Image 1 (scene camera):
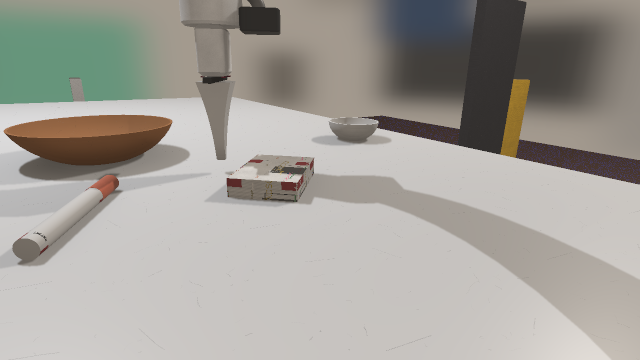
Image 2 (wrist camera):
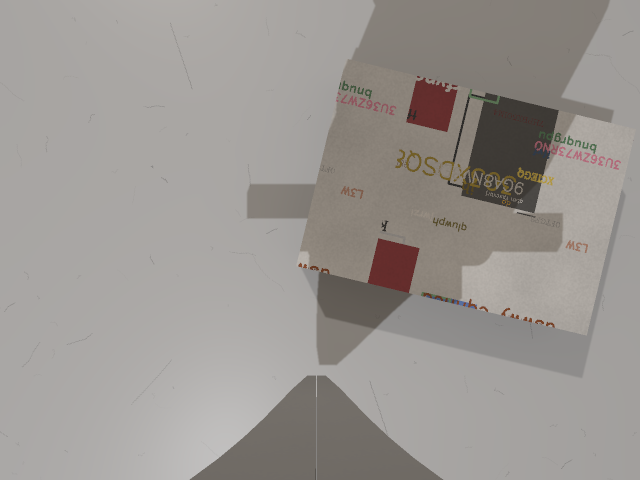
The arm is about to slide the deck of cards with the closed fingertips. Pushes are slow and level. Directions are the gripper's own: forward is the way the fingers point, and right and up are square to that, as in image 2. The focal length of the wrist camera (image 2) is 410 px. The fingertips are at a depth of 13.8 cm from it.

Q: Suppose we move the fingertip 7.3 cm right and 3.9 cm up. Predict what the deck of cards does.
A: It slides, and turns counterclockwise by about 20° (seen from above).
